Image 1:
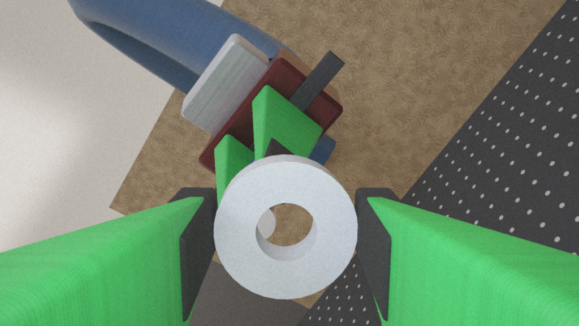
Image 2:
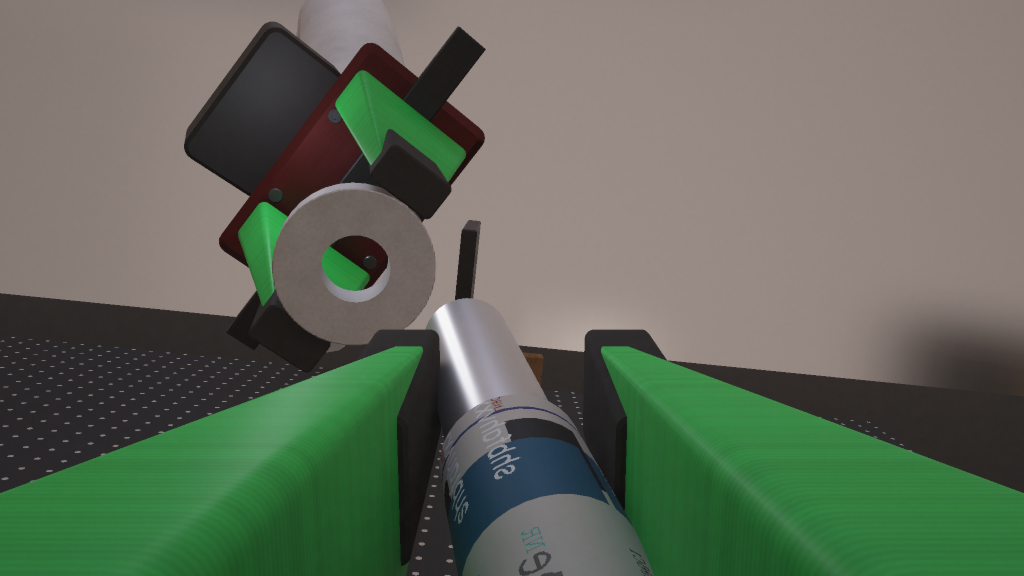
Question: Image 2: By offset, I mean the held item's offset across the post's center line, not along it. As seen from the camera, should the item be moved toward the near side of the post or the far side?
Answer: far
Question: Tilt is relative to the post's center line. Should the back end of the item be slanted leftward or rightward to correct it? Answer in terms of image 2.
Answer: It should be slanted rightward.
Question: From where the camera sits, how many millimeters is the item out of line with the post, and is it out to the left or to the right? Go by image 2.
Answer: 19.3 mm, to the left
